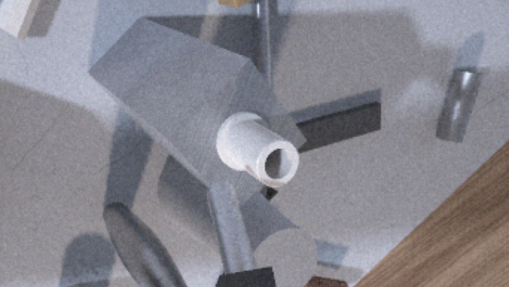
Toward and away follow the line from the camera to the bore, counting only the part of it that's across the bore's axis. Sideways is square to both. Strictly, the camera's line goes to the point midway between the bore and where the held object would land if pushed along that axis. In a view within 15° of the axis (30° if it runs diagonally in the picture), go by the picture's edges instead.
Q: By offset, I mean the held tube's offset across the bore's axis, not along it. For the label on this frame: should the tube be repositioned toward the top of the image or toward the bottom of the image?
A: Top
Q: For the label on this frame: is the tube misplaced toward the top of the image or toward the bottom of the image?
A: Bottom
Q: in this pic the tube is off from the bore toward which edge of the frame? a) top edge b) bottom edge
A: b
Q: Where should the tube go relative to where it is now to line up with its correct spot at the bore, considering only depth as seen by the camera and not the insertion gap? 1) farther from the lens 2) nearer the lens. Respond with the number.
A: 1
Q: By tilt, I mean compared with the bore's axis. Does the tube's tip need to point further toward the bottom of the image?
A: Yes
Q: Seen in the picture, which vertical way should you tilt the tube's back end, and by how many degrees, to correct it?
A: Up, 21°
